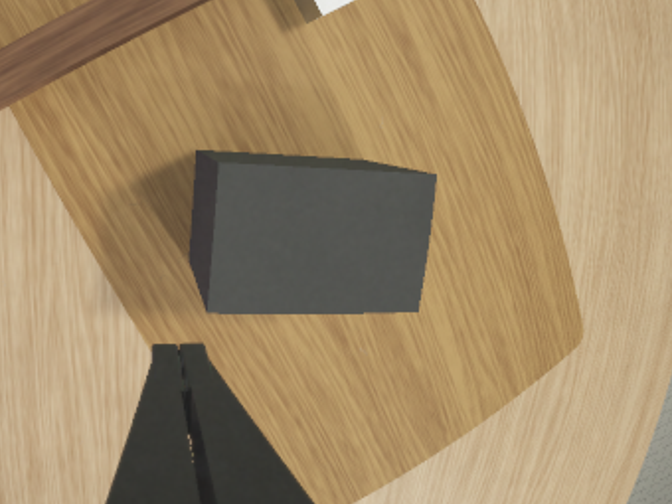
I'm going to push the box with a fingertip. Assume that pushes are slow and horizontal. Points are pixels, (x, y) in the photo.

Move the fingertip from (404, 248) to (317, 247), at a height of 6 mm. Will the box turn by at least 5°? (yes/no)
yes

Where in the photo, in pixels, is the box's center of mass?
(299, 224)
